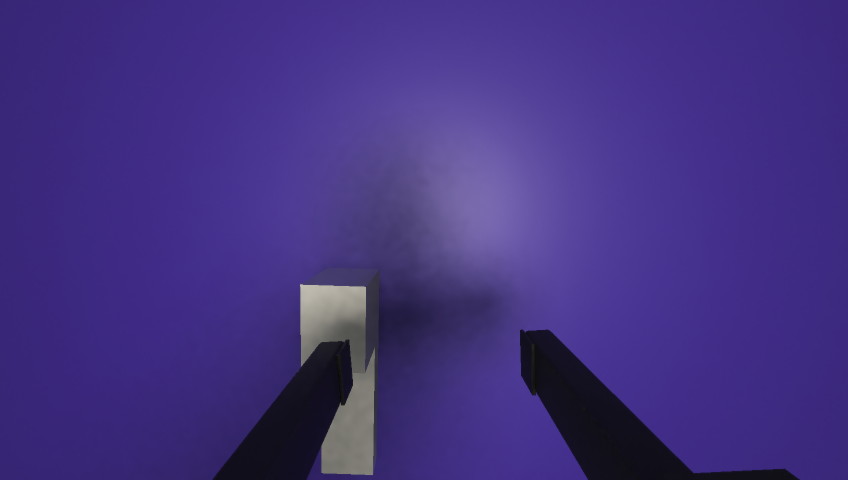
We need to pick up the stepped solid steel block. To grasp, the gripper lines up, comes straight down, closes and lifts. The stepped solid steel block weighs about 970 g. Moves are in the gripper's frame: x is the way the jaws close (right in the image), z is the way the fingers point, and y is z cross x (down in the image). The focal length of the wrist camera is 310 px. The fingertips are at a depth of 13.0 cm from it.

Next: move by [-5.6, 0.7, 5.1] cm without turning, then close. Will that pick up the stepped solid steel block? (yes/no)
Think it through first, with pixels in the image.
Open fingertips: [278, 336] and [398, 329]
Their height above the table: 3.1 cm
Way in: clear.
The fingers overlap it by 1.6 cm from their tips.
Width at the pads: 3.5 cm
Once gripped, the pads press on it head-on.
Weight: about 970 g
Center of mass: [346, 350], 1.7 cm horizontally from the middle of where it's gripped
The pads can hold that.
Answer: yes
